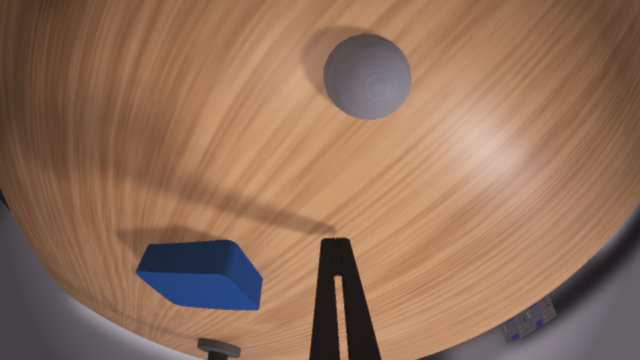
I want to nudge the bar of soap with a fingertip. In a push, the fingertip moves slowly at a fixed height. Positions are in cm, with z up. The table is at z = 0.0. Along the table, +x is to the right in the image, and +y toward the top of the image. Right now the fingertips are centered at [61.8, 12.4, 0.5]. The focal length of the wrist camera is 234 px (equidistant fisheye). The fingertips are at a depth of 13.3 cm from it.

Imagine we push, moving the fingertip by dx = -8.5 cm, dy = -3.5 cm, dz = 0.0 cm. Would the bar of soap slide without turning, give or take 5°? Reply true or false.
true

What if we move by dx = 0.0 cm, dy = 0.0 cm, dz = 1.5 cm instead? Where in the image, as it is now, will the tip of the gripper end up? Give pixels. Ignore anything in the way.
[336, 261]

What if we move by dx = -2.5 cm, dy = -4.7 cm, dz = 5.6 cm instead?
[296, 353]

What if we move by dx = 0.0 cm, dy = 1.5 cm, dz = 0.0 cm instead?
[336, 224]
